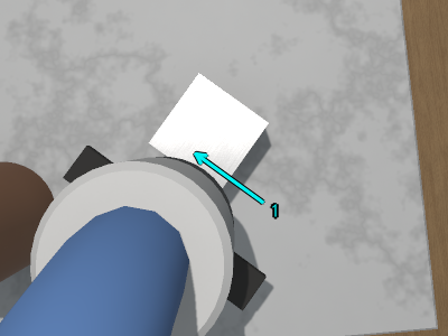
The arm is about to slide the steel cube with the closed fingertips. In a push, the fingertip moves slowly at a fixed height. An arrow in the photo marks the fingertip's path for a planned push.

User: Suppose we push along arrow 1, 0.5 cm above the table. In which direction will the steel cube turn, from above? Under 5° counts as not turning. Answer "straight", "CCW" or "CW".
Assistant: CW
